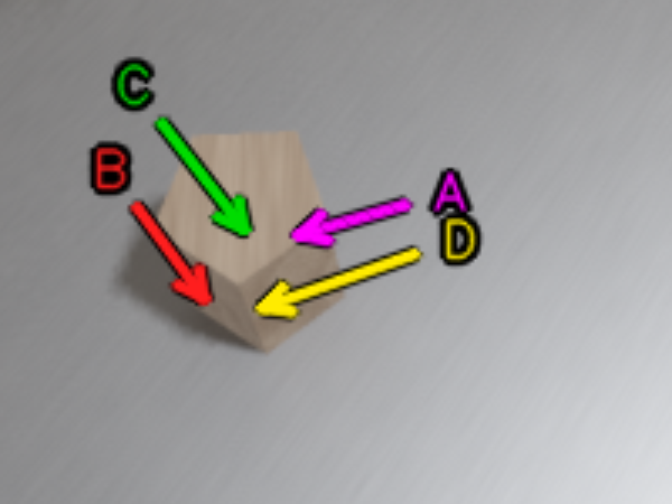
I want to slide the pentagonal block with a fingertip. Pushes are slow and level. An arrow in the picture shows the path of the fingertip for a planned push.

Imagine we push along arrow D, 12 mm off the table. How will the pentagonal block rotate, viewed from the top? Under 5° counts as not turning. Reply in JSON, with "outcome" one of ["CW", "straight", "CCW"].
{"outcome": "CW"}
